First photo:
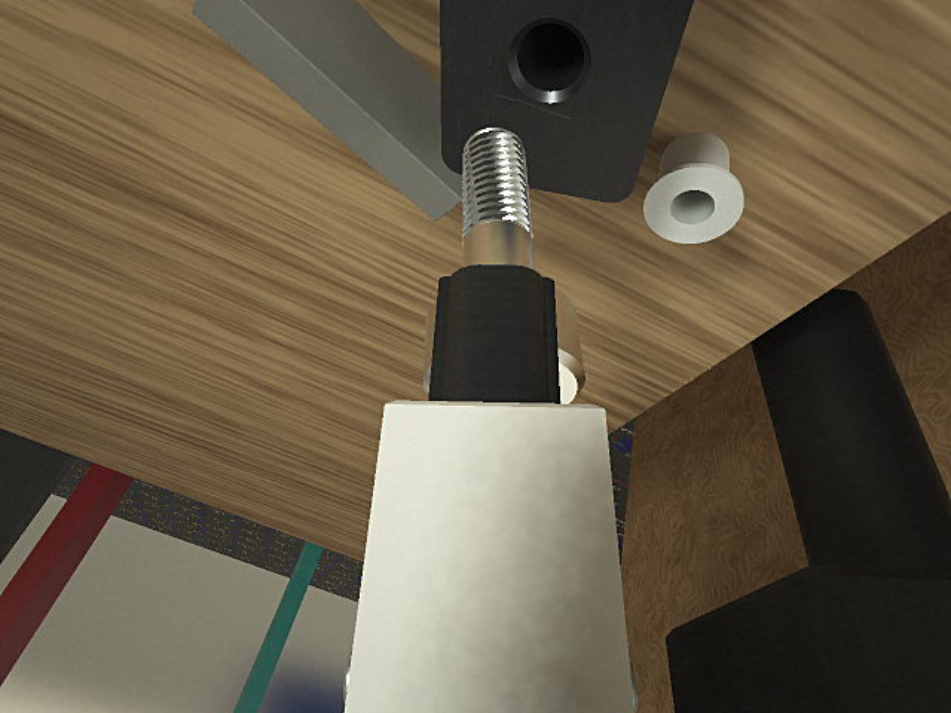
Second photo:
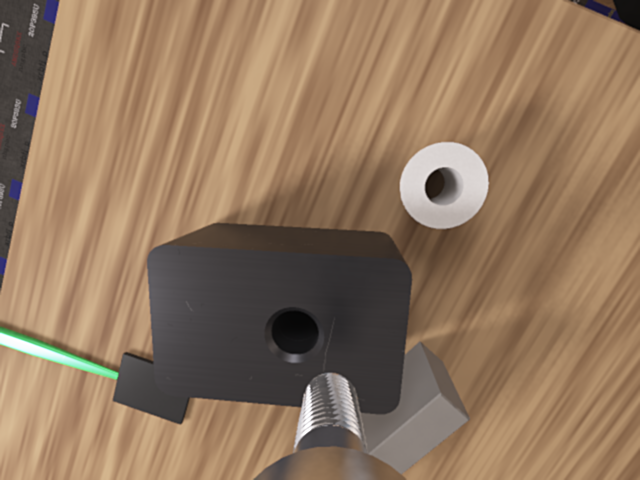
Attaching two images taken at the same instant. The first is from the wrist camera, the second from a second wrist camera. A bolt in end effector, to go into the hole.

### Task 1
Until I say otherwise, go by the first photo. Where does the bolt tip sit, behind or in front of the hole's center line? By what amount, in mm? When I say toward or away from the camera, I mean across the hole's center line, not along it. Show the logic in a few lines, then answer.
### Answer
The first photo: tip at (493, 152), hole at (548, 62)
The second photo: tip at (330, 398), hole at (294, 335)
Let g be the gap along the axis, d the offset away from the first photo's camera, and s the offset to the right in the first photo
s ≈ -5.3 mm
In the first photo it looks 23.2 mm out along the axis: 0.46 g + 0.89 d + 0.03 s = 23.2
In the second photo it looks 16.0 mm across the axis (right is positive): 1.0 d - 0.04 s = 16.0
Solving: g = 20.2 mm, d = 15.8 mm
So: 15.8 mm behind

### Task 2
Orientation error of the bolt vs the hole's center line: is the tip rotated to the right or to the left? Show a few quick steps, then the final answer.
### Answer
Tip at (493, 152)
30 mm back along its center line: (497, 237)
If it were straight, that would be at (463, 229)
The difference has a component of 34.4 px to the right
At about 4.46 px/mm, that's 34.4 / 4.46 = 7.7 mm
Its rear end leans asin(7.7 / 30) = 15° that way, so its tip points to the left
So: Left

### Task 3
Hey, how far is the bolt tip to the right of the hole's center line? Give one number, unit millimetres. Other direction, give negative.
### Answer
-5.3
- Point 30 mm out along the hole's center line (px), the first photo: (526, 128)
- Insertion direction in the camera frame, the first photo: [0.24, -0.78, 0.57]
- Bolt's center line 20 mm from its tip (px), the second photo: (330, 432)
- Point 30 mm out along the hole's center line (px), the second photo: (276, 388)
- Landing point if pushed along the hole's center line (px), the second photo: (333, 361)
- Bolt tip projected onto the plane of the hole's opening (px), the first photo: (510, 109)

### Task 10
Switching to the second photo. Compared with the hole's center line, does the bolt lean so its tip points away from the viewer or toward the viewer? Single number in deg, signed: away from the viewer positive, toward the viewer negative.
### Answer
15

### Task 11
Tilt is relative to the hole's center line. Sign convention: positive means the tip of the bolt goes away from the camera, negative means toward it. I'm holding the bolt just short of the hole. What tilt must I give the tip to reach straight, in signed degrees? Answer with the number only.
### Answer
-15
